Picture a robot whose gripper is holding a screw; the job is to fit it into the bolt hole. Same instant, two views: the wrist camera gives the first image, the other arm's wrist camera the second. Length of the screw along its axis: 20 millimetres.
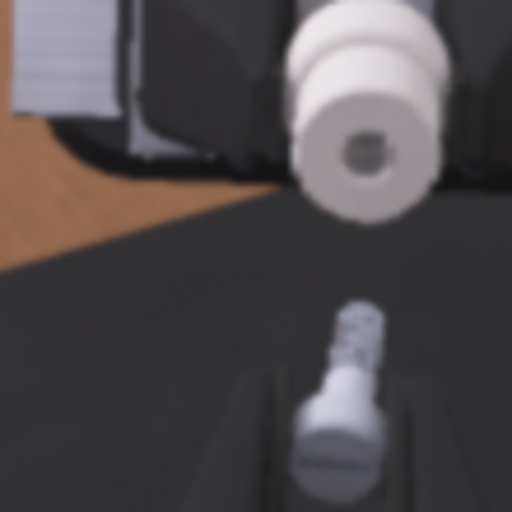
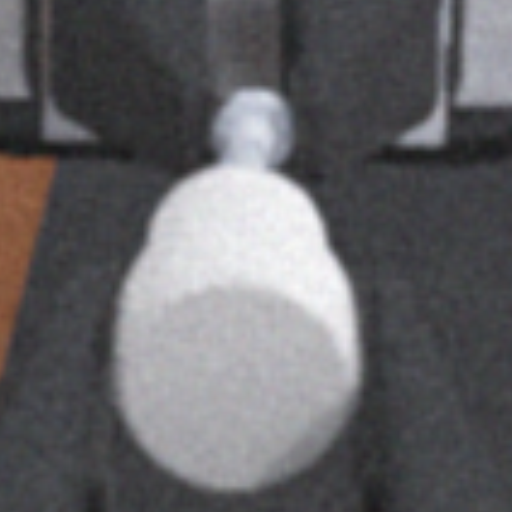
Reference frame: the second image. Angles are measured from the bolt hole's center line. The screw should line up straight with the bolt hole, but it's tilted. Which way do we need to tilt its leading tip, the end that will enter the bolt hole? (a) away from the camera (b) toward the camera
a
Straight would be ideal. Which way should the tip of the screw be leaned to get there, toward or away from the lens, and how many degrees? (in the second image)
Away from the lens, 6°
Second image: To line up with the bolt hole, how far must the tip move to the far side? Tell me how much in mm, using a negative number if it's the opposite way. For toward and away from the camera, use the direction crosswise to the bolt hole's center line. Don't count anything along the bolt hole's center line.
-4.4
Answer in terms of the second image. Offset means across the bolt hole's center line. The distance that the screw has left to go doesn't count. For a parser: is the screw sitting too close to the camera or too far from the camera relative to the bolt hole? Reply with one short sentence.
It is too far from the camera.
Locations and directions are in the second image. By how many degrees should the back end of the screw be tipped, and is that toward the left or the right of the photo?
5°, toward the left.
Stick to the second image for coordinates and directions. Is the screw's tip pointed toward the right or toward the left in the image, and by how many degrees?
Toward the left, 5°
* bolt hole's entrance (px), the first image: x=366, y=157
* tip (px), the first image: x=361, y=322
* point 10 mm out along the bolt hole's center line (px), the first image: x=366, y=198
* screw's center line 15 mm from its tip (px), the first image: x=341, y=427
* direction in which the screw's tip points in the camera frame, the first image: [0.12, -0.48, 0.87]
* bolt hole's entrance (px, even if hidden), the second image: x=236, y=247
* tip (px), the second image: x=237, y=179
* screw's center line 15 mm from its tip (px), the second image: x=251, y=139
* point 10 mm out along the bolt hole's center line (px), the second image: x=236, y=200
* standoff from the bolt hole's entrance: 26.1 mm
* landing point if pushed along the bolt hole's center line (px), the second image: x=236, y=299
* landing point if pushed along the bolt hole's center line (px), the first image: x=363, y=200
